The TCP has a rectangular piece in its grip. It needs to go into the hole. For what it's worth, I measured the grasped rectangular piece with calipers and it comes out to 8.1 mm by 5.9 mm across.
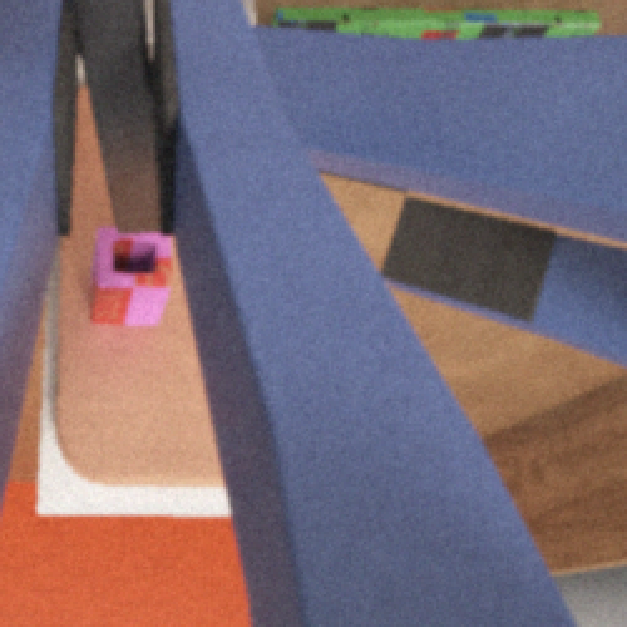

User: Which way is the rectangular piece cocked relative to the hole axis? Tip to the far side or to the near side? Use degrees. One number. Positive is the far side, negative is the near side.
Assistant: +4
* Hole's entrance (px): (134, 256)
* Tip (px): (140, 217)
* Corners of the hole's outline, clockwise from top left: (111, 239), (156, 240), (157, 272), (111, 271)
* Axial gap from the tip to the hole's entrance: 18.0 mm
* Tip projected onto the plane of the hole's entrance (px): (130, 255)
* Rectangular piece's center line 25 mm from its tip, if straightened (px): (155, 151)
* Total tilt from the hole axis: 9°
